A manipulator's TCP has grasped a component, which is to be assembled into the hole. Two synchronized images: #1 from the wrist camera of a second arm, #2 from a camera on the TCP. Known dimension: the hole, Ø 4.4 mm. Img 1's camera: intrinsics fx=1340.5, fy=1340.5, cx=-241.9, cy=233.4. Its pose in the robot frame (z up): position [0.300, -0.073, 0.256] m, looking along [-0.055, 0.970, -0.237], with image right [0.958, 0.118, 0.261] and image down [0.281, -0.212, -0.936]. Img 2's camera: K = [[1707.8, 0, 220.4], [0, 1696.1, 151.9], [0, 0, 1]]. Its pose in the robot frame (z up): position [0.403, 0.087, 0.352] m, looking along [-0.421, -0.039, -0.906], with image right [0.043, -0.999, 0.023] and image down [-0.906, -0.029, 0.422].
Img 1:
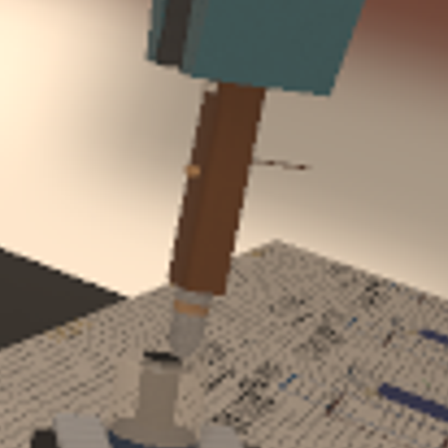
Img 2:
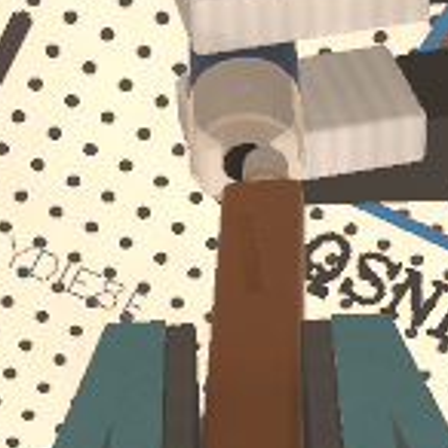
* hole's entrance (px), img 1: (162,356)
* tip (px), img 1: (181,356)
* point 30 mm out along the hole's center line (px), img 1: (197,96)
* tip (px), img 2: (266,152)
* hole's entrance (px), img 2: (247,163)
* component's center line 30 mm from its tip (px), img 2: (255,377)
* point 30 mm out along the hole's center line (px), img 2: (255,410)
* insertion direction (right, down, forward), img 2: [-0.01, -0.60, 0.80]
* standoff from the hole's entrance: 0.07 cm
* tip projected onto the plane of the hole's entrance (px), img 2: (266,148)
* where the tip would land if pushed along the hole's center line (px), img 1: (180,362)
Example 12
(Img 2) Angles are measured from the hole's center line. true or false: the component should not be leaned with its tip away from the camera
true
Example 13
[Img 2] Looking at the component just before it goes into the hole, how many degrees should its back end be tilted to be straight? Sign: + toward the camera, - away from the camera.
-4°
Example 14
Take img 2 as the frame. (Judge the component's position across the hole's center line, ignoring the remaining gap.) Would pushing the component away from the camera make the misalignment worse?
No
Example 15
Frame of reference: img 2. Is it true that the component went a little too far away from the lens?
No
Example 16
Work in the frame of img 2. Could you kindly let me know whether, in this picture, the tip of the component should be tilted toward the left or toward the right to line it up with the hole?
The tip should be tilted toward the left.
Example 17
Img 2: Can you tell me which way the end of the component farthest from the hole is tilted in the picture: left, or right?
Left
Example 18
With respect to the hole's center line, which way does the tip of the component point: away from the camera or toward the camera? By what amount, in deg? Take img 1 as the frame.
toward, 4 deg
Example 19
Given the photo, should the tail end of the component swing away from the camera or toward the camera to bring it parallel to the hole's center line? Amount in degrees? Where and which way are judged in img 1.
toward, 4 deg
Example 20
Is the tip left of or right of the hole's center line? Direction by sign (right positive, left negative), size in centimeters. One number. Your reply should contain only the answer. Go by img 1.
+0.20
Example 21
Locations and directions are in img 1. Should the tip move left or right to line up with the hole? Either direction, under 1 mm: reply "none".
left
